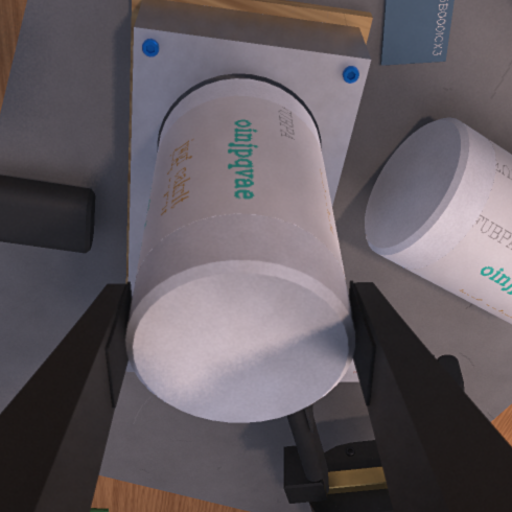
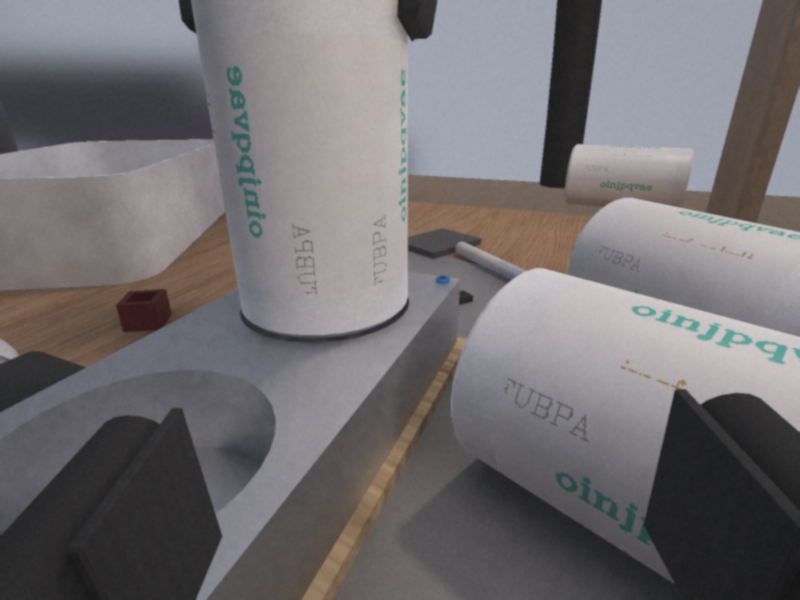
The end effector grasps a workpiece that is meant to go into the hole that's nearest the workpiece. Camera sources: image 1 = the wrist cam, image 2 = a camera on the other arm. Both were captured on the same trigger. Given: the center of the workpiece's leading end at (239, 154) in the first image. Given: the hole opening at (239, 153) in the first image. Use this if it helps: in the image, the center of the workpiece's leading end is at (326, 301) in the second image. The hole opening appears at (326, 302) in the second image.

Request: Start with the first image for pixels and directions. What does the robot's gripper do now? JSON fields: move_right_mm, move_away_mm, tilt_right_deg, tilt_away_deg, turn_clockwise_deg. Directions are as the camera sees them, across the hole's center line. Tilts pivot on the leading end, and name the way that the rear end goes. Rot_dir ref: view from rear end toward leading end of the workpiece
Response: {"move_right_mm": -0.1, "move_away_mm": 0.0, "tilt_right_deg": 0, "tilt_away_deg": 0, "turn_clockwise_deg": 0}
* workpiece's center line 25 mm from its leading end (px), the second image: (321, 233)
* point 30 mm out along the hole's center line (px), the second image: (320, 218)
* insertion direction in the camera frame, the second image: [0.01, 0.91, 0.41]
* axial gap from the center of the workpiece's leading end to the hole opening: 0.2 mm
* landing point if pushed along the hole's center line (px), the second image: (326, 302)
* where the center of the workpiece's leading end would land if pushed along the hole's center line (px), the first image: (239, 153)
